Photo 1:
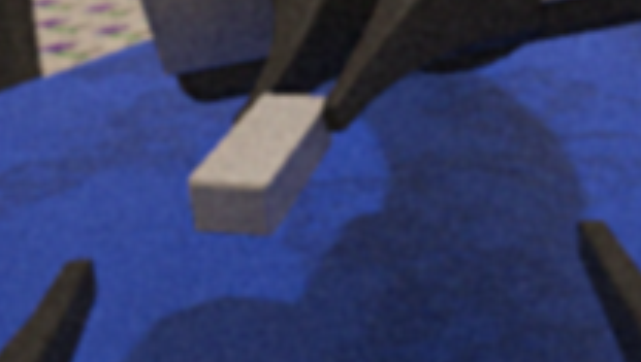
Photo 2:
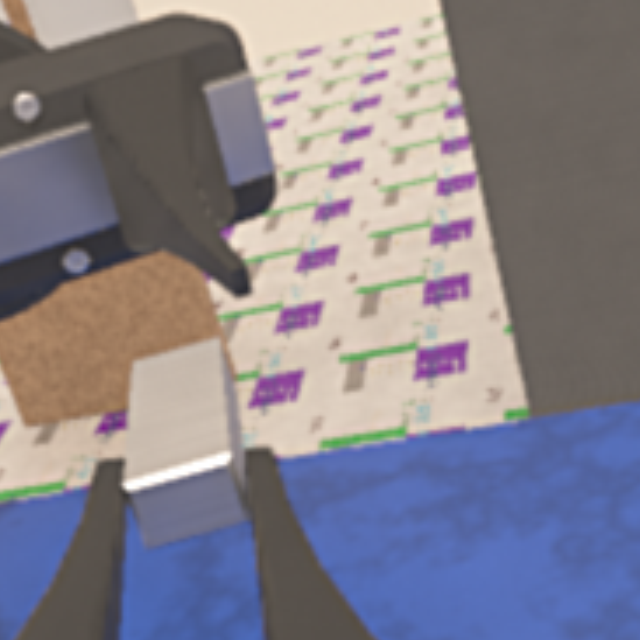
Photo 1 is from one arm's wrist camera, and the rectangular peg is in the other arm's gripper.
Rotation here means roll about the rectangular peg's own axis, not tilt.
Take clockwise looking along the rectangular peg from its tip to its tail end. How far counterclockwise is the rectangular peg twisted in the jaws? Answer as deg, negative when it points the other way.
-12.8
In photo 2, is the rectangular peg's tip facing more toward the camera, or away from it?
Away
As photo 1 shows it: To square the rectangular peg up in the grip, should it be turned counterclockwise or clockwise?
Counterclockwise
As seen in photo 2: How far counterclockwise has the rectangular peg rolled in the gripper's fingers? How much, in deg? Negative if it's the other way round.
+12.8
